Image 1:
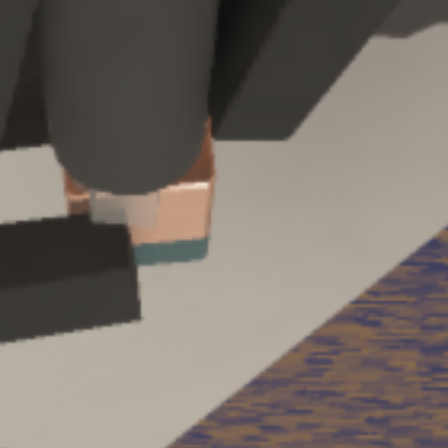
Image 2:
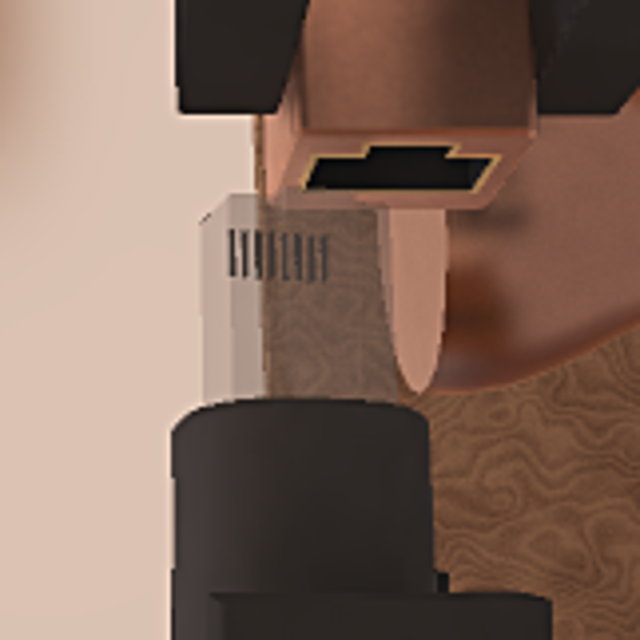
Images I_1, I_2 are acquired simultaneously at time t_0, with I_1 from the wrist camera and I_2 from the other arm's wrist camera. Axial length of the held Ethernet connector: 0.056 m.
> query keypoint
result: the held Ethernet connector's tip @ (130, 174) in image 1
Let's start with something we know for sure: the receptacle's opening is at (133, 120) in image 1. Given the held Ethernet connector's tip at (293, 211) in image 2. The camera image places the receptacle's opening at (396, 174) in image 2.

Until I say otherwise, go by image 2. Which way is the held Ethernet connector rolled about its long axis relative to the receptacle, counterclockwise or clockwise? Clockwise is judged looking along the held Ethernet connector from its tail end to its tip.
Clockwise
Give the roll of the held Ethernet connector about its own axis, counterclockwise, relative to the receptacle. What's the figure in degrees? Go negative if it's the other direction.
-12.0
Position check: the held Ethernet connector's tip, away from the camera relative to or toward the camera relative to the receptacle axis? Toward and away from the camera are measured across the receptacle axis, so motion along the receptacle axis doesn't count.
Toward
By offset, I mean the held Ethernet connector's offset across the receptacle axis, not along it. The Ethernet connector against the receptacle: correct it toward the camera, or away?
away
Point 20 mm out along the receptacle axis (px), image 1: (132, 32)
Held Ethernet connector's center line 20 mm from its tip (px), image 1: (129, 90)
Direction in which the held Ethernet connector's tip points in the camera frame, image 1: [0.15, 0.26, 0.95]
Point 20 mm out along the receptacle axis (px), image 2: (407, 449)
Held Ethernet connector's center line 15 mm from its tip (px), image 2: (299, 420)
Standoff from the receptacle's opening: 0.0031 m
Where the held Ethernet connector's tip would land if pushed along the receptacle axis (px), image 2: (292, 169)
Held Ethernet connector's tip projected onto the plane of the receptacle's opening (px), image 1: (131, 185)
